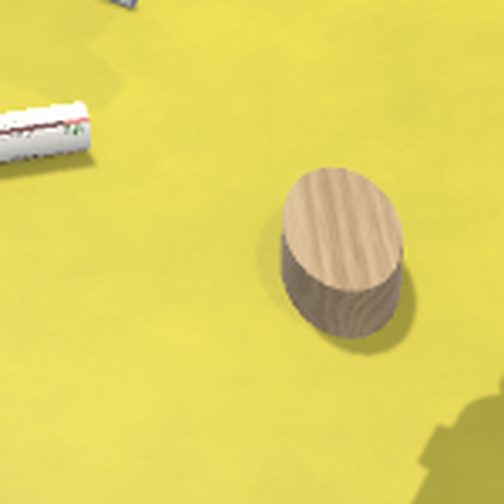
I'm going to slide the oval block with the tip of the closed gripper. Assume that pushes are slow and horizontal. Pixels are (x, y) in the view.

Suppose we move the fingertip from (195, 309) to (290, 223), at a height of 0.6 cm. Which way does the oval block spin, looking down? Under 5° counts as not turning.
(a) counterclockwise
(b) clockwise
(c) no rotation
b
